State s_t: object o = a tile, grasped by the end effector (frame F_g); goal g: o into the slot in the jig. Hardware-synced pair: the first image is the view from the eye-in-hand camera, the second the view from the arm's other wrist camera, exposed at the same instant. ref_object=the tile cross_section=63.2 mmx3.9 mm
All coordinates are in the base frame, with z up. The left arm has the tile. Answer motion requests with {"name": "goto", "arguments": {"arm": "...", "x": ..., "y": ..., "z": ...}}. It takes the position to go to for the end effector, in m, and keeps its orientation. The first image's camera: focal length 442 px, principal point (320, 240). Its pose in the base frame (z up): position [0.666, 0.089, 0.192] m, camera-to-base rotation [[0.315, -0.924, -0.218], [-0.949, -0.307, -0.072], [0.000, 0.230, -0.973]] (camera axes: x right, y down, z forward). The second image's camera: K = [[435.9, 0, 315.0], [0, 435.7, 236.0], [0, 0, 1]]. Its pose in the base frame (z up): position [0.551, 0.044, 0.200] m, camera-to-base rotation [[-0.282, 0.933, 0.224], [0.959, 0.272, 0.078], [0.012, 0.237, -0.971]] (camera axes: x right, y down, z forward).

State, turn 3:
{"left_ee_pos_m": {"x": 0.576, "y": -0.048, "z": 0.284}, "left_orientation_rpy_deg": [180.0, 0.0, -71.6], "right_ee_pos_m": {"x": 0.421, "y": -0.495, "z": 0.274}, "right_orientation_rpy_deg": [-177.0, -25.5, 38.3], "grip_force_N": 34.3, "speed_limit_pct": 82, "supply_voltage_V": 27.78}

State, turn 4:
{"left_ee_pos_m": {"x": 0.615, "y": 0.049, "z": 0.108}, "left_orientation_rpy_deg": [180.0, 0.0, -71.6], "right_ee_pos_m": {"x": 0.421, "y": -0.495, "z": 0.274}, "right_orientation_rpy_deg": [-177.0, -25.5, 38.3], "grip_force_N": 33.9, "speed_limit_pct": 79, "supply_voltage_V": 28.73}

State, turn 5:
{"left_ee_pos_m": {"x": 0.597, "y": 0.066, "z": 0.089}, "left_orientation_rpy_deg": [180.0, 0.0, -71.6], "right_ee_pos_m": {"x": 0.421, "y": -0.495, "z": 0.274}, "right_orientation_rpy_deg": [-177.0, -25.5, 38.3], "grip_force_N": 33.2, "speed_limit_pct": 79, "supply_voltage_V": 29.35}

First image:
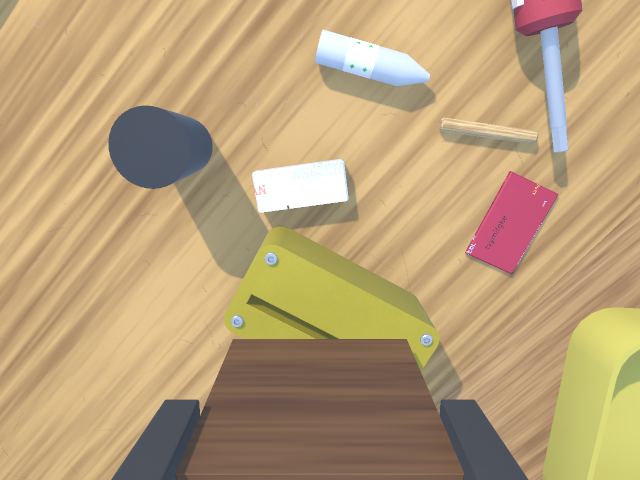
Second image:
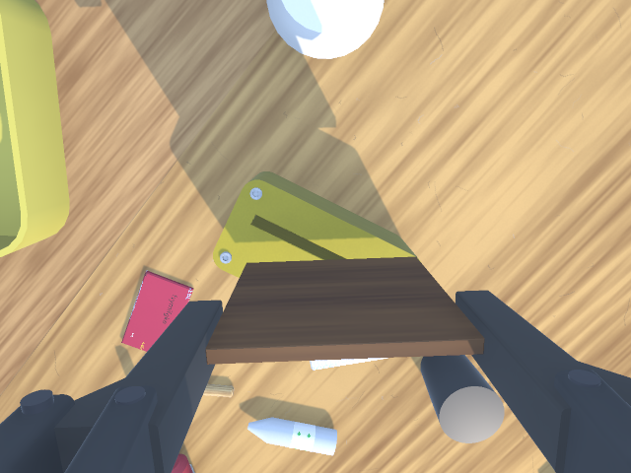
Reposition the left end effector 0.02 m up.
{"name": "goto", "arguments": {"arm": "left", "x": 0.597, "y": 0.066, "z": 0.109}}

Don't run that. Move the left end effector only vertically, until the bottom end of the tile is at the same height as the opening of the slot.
{"name": "goto", "arguments": {"arm": "left", "x": 0.597, "y": 0.066, "z": 0.081}}
